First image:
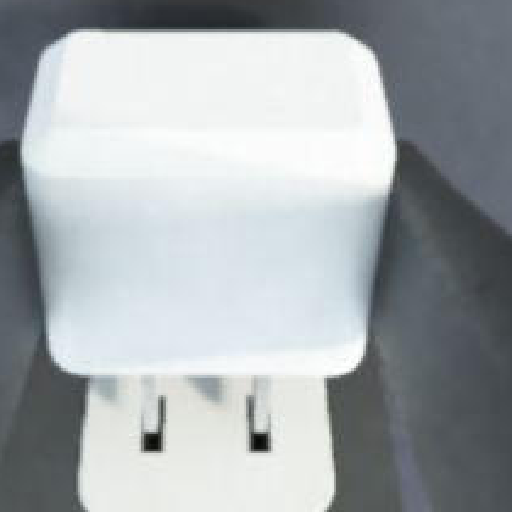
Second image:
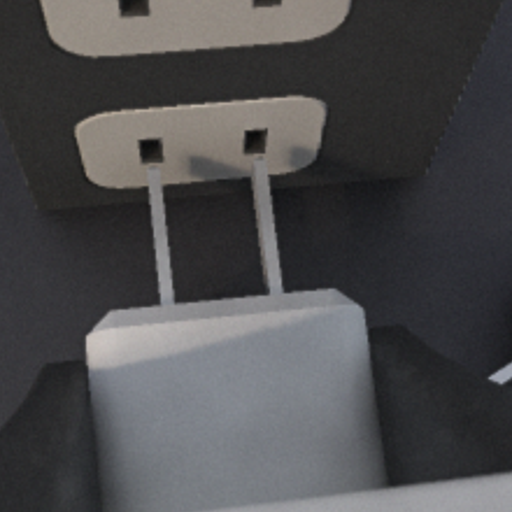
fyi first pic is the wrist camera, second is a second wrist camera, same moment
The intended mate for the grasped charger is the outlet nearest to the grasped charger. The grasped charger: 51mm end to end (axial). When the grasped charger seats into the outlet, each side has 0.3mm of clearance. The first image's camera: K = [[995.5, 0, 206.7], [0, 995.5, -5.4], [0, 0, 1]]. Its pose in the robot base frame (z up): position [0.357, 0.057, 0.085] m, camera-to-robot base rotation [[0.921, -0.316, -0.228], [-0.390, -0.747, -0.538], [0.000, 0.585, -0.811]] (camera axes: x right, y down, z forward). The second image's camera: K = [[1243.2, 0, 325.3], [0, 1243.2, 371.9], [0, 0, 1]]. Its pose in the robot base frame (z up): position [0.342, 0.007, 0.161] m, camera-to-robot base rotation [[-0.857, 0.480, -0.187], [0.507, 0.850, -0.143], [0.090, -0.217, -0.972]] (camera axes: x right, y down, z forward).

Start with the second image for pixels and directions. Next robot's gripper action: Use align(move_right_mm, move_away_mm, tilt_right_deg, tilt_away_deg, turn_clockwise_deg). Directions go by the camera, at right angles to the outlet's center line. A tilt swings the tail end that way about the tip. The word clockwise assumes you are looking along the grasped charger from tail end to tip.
align(0.0, -0.1, 0, 0, 0)
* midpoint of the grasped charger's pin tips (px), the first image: [205, 408]
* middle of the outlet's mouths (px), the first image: [206, 423]
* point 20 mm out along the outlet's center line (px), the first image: [206, 320]
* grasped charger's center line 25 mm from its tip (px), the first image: [206, 271]
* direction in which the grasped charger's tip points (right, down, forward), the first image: [-0.01, 0.81, 0.59]
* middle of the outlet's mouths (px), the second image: [203, 146]
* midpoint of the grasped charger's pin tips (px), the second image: [206, 170]
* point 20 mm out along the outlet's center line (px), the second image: [222, 303]
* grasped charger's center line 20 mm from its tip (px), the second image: [224, 329]
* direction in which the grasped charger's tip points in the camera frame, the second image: [-0.13, -0.97, 0.21]
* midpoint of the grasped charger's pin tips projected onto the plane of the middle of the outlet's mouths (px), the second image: [203, 146]
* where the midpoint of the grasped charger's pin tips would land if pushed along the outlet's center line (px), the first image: [205, 422]
